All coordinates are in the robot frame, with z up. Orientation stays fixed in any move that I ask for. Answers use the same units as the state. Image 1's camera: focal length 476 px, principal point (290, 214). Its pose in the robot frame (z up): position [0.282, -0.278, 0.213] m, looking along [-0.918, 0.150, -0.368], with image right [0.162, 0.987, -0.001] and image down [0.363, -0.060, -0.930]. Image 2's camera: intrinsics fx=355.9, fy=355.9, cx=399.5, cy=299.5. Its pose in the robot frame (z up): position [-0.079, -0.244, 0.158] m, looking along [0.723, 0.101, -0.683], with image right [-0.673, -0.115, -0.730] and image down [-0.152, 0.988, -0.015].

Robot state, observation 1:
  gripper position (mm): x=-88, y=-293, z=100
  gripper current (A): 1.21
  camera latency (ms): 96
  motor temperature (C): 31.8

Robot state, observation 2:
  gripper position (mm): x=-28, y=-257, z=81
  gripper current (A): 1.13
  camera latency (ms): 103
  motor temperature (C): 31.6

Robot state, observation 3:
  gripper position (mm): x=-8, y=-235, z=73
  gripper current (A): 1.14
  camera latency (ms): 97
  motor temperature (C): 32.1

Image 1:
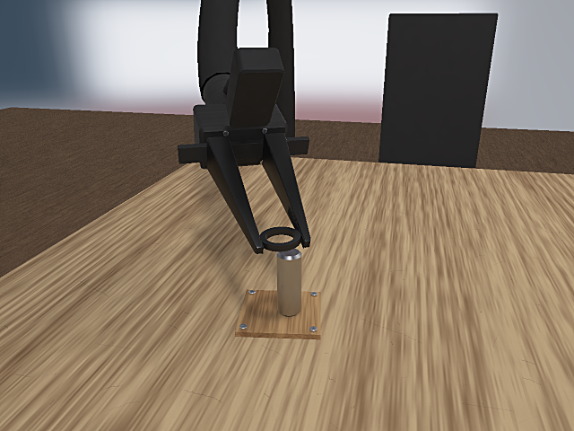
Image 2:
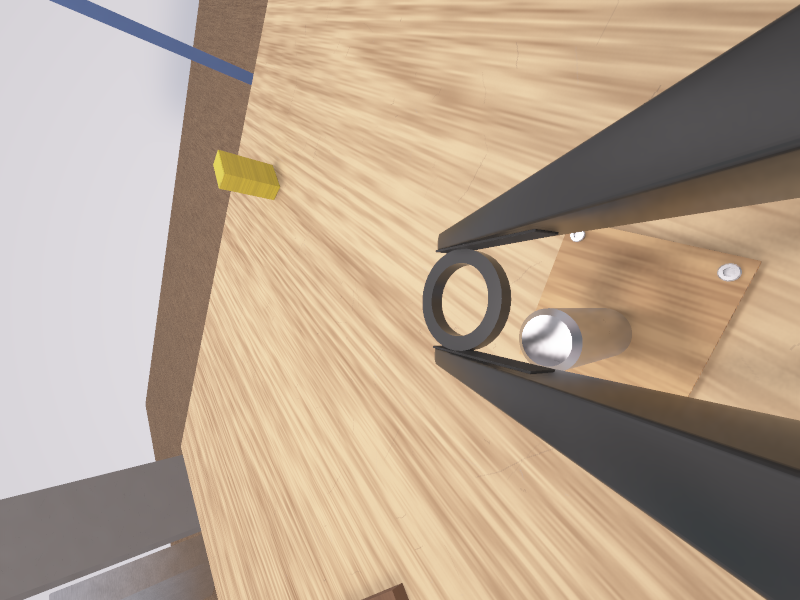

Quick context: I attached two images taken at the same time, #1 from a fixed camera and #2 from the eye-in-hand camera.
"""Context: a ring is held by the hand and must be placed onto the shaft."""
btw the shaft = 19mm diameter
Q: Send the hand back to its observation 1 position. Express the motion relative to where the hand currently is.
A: x=-80, y=-58, z=27
